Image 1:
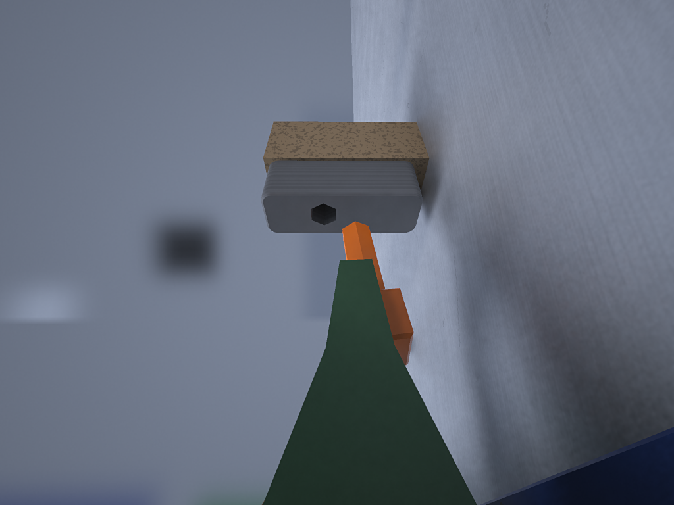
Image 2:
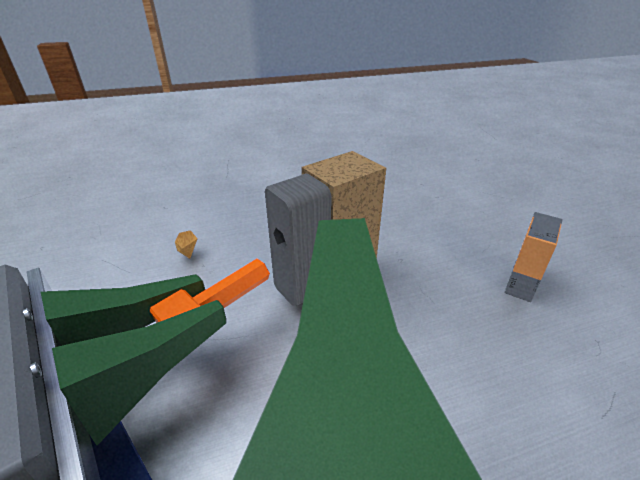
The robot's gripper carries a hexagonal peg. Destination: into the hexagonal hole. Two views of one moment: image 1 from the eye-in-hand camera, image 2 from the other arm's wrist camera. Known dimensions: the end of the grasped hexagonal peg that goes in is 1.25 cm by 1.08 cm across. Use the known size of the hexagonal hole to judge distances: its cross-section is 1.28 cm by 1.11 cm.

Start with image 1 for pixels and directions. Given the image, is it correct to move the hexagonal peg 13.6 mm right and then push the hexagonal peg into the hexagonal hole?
No. That move goes the wrong way. Swing the hexagonal peg's rear end 5 deg left and 7 deg farther from the camera, pivoting on its leading end. Roll it 4 deg clockwise, as seen from its rear end. Shift the hexagonal peg 13.6 mm left. Then guide it straight in.
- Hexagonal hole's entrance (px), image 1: (323, 214)
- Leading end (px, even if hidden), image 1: (355, 232)
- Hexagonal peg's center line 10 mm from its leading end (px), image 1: (358, 248)
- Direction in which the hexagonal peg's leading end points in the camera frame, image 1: [-0.10, -0.68, 0.72]
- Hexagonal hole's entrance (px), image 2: (279, 239)
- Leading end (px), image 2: (263, 268)
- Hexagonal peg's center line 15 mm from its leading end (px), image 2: (239, 283)
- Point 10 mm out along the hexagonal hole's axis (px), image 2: (262, 246)
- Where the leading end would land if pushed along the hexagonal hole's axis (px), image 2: (281, 260)
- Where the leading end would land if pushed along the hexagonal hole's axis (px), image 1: (354, 214)

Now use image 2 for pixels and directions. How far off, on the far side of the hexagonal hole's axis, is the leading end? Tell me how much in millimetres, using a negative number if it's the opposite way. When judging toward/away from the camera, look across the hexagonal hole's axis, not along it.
+8.6

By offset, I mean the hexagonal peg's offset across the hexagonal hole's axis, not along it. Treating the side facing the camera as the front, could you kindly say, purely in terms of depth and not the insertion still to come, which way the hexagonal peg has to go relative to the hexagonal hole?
Toward the front
